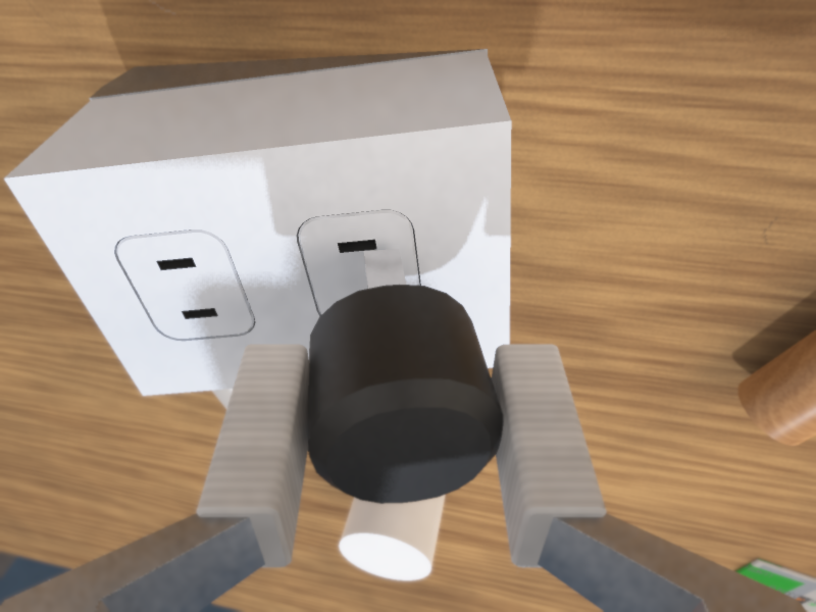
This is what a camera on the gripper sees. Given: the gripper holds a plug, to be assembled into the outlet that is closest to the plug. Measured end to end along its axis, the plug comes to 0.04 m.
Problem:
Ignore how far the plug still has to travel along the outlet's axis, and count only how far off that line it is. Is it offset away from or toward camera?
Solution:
Toward

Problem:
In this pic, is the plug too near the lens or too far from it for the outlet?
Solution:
Too near

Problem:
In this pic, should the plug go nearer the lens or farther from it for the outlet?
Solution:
Farther

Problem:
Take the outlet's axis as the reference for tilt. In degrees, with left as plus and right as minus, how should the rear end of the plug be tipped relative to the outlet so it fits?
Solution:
+6.8°

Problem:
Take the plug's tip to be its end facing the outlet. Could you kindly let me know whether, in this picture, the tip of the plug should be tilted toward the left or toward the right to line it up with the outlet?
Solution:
The tip should be tilted toward the right.

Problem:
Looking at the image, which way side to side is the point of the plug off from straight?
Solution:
Left

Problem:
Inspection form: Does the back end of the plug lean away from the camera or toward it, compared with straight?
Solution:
The back end leans 1.7° toward the camera.

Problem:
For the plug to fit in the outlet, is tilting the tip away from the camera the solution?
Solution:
No

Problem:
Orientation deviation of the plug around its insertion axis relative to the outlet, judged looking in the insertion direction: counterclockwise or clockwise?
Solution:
clockwise

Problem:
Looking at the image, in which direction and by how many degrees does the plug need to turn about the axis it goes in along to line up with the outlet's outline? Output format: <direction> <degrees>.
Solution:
counterclockwise 6.8

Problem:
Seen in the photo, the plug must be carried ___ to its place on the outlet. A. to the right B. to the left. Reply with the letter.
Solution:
B

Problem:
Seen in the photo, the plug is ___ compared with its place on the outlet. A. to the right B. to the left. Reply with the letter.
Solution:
A
